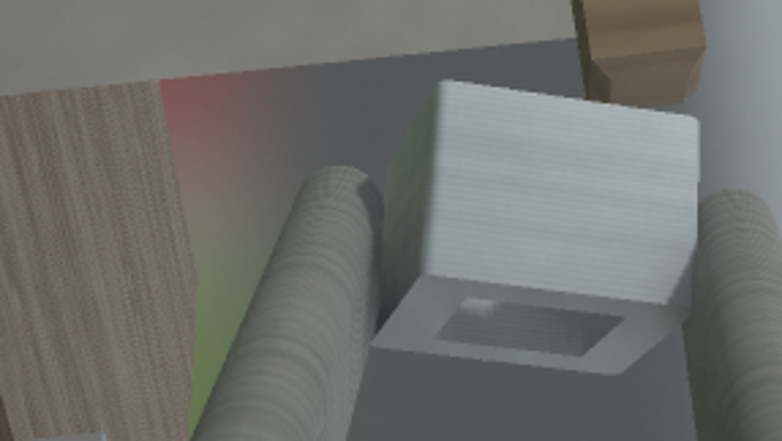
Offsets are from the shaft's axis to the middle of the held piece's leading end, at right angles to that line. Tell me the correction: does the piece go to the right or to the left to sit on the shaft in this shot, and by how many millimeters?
To the right, 8.8 millimeters
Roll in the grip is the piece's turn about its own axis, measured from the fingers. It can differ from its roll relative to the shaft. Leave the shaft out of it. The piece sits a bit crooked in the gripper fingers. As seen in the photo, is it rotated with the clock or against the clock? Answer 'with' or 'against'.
with
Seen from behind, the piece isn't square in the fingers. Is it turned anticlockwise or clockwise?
clockwise
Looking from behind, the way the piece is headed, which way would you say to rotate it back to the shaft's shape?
Counterclockwise.
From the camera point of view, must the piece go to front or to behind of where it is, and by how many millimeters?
To behind, 6.4 mm
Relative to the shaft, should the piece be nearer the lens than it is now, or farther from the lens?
Farther
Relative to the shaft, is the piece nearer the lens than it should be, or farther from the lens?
Nearer
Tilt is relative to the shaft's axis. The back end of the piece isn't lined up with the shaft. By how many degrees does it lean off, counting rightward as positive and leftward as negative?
-11°
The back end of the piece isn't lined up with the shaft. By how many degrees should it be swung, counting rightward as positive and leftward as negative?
+11°
